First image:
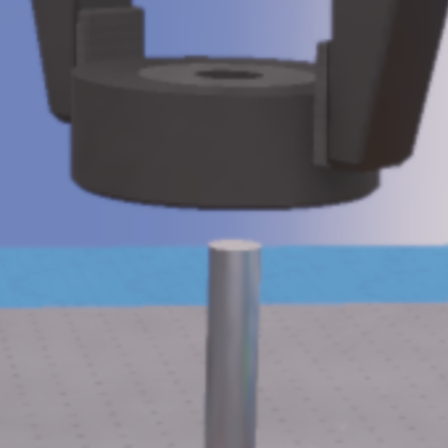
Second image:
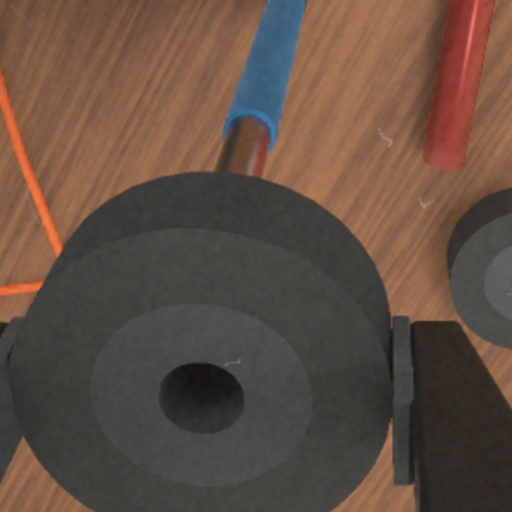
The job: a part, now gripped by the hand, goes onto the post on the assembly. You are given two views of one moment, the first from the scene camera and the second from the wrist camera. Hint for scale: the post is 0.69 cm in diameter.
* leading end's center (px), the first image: (225, 185)
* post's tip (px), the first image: (234, 245)
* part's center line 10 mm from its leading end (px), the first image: (227, 107)
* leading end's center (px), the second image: (220, 324)
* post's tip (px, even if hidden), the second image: (213, 259)
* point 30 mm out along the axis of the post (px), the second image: (170, 412)
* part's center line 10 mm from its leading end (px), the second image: (207, 374)
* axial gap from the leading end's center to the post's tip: 8.6 mm
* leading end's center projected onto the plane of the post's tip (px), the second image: (229, 286)
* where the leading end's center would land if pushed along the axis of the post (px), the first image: (224, 250)
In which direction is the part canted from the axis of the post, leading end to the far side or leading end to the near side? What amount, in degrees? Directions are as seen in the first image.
0°
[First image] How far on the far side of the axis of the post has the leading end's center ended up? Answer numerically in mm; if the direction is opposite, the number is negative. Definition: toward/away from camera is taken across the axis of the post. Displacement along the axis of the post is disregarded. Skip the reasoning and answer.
-3.9
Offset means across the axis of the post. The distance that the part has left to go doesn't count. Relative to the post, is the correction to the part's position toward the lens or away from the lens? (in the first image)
Away from the lens
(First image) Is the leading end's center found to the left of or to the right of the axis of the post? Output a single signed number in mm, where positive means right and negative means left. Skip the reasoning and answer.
-1.3
